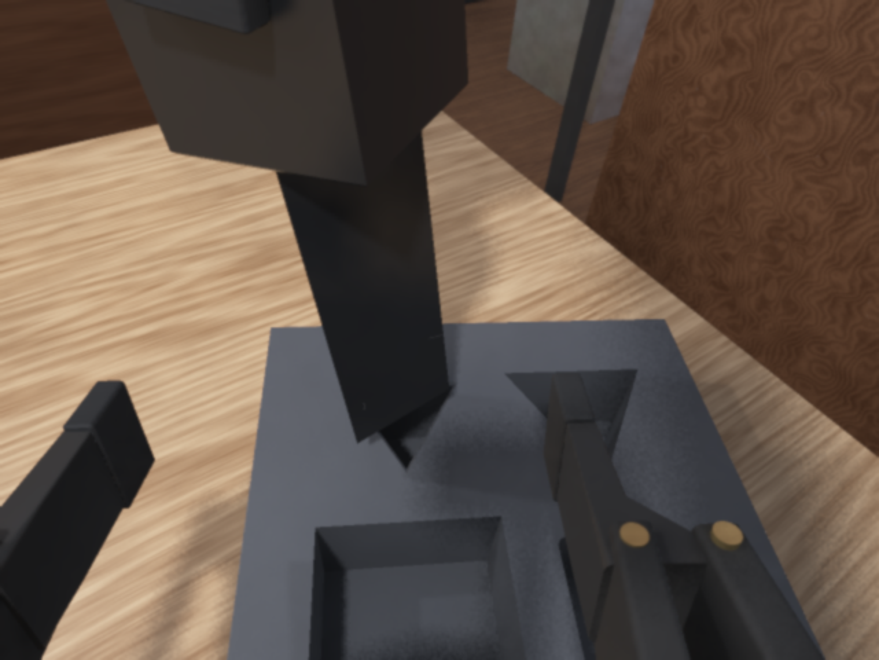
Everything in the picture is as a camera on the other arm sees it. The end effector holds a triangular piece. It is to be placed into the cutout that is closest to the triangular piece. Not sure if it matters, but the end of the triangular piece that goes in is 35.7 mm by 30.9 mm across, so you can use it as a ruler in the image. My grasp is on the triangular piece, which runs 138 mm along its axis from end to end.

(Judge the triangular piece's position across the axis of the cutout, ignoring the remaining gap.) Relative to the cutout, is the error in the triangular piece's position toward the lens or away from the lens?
Toward the lens
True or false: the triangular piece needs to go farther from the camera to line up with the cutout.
True
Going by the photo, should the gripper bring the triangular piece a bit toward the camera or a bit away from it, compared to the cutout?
A bit away from the camera, 4.6 mm.
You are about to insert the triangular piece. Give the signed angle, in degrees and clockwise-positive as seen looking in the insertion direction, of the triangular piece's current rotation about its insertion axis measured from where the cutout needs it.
+30.0°
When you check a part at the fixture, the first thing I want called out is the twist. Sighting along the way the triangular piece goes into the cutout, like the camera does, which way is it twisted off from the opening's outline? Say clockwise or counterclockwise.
clockwise
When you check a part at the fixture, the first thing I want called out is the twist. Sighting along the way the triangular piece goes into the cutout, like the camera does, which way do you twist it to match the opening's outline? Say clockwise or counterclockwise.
counterclockwise
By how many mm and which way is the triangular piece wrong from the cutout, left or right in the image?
5.2 mm left
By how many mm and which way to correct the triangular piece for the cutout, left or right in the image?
5.2 mm right
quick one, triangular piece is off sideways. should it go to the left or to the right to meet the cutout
to the right
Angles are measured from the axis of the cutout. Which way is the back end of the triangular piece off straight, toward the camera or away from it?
Away from the camera, by 4.5°.
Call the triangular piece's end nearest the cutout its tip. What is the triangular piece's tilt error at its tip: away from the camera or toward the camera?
The tip is off by 4.5° toward the camera.
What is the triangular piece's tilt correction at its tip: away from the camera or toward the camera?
The tip needs 4.5° away from the camera.
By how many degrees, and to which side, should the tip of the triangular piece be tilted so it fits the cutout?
8.5° to the left
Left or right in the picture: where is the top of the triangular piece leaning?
Left
